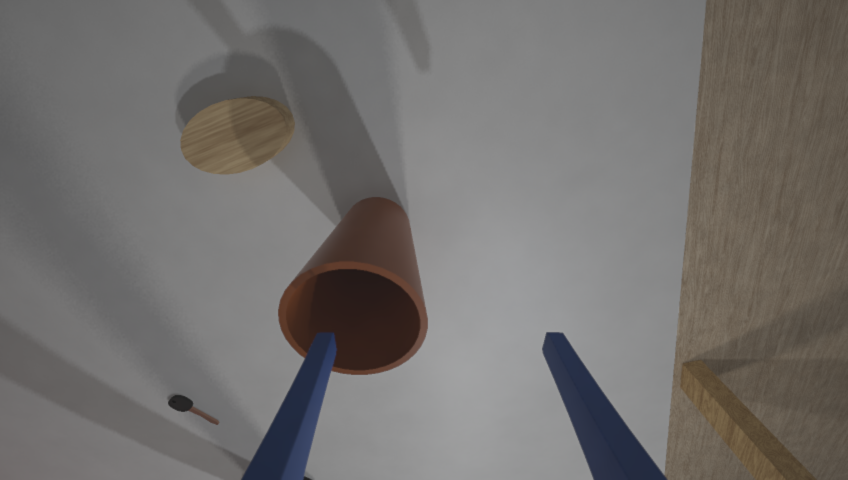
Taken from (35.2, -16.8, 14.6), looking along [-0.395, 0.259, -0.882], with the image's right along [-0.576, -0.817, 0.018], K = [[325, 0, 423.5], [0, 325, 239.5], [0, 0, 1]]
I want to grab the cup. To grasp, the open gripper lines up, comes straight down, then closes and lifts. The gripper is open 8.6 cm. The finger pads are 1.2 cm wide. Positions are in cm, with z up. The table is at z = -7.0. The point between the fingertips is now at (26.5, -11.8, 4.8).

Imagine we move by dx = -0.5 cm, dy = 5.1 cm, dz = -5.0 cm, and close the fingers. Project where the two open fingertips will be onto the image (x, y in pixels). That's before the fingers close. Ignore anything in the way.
(295, 320) and (440, 319)

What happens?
It slips out as the fingers close.
